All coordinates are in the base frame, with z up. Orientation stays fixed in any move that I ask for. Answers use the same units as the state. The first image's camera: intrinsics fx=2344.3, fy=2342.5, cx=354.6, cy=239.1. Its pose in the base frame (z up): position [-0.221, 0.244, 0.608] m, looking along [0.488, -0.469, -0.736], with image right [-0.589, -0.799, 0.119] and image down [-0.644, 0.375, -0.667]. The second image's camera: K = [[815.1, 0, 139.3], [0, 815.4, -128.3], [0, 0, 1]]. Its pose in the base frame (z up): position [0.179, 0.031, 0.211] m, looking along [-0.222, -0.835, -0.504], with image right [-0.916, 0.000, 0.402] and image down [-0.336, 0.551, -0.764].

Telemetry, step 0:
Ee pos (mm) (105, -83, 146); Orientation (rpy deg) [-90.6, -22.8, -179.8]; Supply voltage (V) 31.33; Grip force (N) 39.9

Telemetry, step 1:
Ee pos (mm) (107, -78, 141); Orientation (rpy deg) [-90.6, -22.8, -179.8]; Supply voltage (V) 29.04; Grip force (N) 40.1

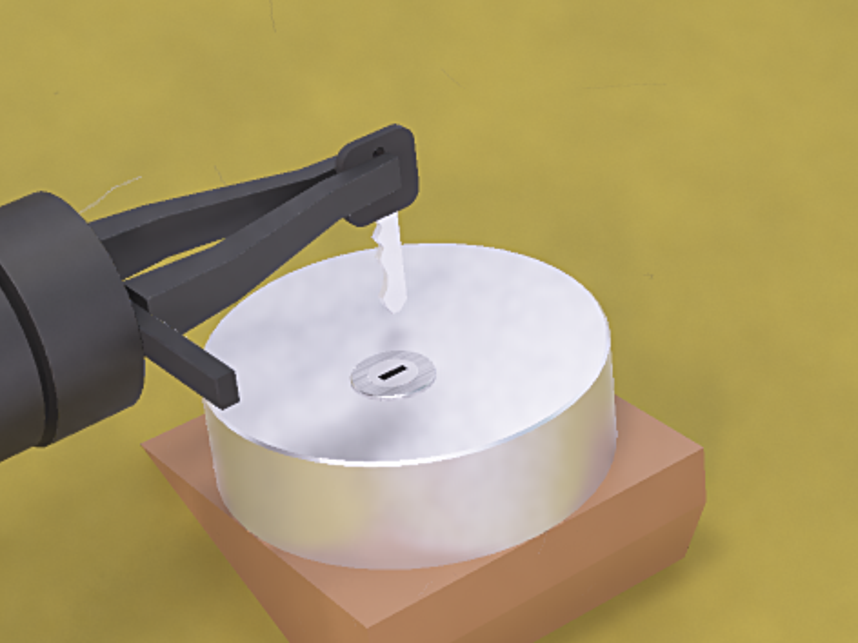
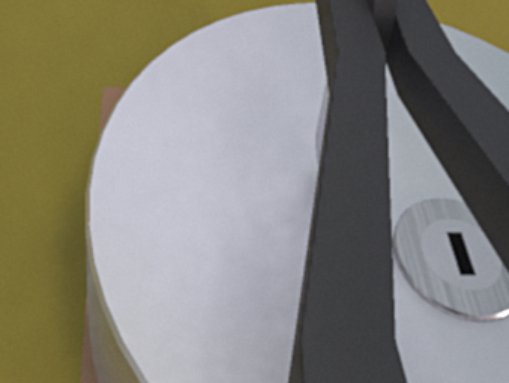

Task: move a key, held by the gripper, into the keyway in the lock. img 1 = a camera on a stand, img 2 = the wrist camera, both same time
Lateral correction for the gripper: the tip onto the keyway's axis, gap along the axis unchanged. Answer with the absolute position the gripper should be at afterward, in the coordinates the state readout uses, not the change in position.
(86, -60, 150)
